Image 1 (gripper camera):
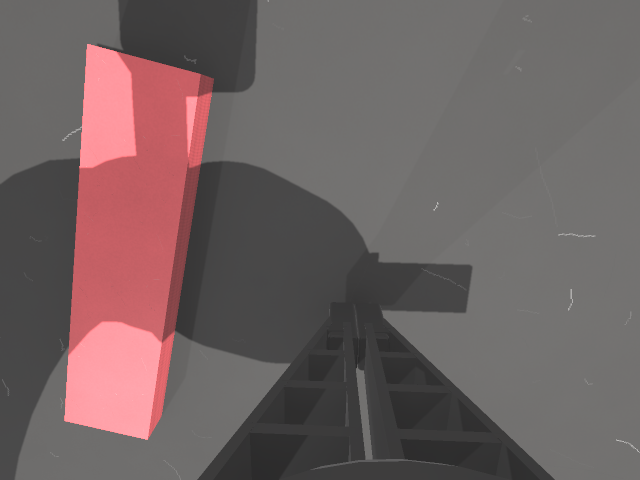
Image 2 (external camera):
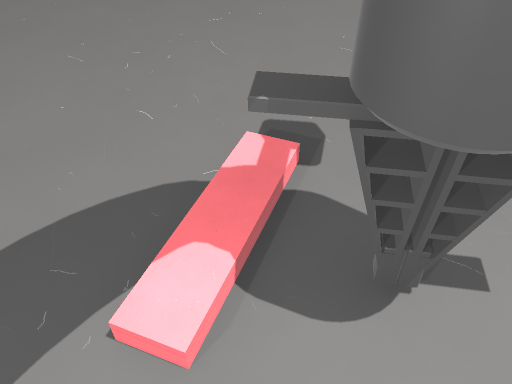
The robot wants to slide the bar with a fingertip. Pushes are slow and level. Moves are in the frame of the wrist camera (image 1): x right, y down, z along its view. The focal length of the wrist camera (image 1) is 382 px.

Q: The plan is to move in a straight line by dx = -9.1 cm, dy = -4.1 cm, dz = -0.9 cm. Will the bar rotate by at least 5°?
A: Yes.

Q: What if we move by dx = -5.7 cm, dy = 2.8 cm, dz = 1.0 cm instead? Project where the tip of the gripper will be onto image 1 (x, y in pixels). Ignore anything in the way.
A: (216, 379)
